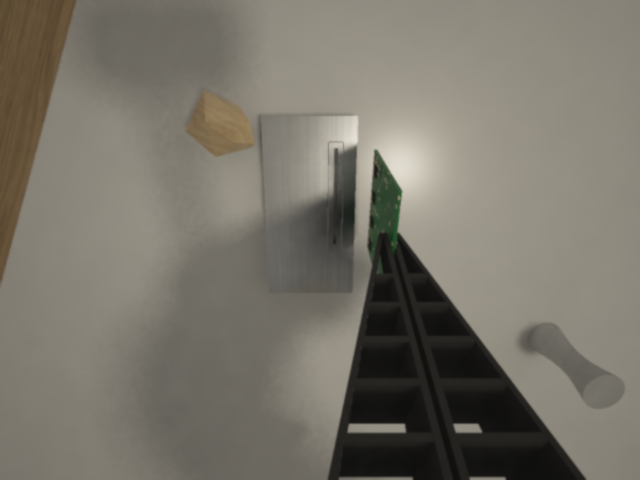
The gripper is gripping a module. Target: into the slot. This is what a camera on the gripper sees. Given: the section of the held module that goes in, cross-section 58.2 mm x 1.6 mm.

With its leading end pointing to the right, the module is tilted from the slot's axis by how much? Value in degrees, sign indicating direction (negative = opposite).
0
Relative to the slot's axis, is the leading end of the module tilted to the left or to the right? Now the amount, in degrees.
0 degrees
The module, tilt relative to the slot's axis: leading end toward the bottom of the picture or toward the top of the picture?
up
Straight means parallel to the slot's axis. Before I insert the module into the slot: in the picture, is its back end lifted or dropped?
Dropped
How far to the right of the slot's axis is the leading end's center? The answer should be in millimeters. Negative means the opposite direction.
+19.8
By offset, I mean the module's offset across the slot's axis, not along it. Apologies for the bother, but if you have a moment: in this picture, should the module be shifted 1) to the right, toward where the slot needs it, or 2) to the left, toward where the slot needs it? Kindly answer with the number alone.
2
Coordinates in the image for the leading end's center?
[371, 201]
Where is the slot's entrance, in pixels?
[335, 198]
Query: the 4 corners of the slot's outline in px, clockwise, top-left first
[334, 148], [337, 148], [336, 243], [333, 243]
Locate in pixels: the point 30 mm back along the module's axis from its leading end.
[380, 224]
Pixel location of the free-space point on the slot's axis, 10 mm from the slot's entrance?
[336, 201]
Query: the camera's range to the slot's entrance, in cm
21.7 cm
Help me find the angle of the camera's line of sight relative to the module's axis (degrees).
24 degrees
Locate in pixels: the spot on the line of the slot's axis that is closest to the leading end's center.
[336, 203]
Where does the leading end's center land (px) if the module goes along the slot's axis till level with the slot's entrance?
[368, 196]
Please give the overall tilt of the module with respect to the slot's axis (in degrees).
11 degrees
